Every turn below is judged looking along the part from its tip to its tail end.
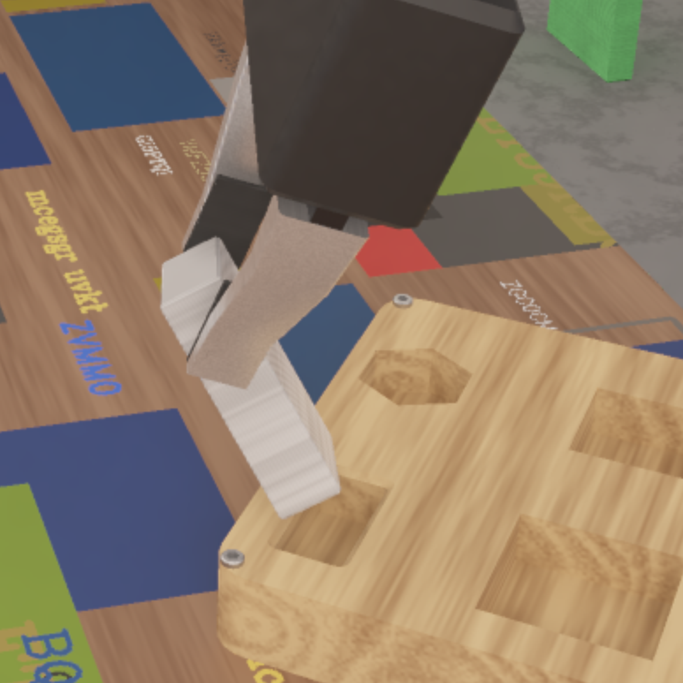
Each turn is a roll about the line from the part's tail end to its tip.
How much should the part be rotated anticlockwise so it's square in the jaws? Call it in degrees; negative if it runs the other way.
9
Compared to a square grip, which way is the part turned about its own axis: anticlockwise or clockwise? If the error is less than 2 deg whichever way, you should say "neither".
clockwise
